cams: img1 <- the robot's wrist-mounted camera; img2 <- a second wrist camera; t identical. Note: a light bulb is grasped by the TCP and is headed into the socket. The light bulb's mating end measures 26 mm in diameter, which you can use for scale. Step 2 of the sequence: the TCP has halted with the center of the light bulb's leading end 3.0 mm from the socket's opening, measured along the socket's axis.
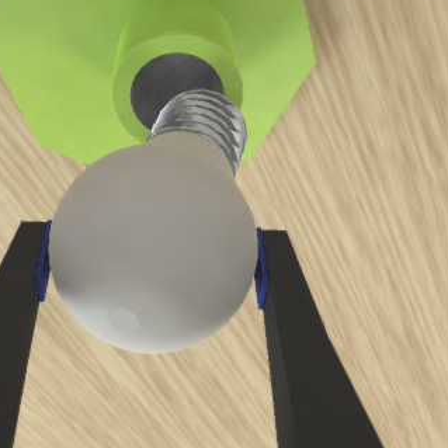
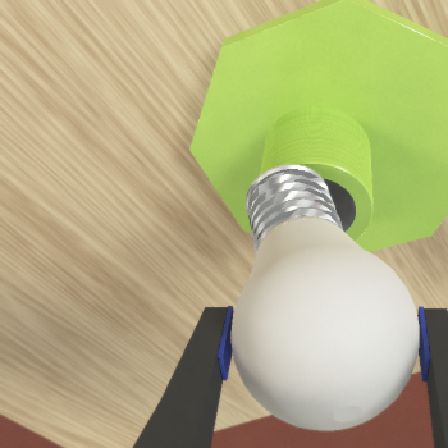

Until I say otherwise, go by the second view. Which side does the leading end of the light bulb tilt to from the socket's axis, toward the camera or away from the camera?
Away

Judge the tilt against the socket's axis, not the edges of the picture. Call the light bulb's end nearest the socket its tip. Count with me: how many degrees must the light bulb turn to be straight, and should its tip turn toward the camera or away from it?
2 degrees, toward the camera.

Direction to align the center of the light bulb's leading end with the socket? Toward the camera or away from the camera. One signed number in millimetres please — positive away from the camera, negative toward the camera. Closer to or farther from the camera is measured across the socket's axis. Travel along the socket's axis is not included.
7.1

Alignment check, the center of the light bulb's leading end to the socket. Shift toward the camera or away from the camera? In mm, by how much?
Away, 7.1 mm

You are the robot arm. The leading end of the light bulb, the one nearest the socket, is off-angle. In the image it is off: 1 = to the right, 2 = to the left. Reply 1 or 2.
2

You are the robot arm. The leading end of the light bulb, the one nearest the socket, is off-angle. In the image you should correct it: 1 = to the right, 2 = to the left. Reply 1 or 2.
1

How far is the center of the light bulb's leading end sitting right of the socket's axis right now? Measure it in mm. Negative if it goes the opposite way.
-8.8

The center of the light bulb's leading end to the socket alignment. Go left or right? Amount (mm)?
Right, 8.8 mm
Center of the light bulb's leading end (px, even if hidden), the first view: [203, 128]
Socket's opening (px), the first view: [177, 97]
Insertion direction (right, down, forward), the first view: [0.01, -0.58, 0.81]
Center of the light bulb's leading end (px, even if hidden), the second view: [287, 197]
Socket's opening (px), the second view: [314, 211]
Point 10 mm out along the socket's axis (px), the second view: [313, 232]
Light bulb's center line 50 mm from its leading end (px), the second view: [321, 320]
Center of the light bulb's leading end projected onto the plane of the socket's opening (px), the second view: [287, 191]
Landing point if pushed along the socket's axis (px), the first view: [203, 123]

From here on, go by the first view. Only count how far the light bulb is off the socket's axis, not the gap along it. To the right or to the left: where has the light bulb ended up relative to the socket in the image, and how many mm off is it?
To the right, 7.0 mm
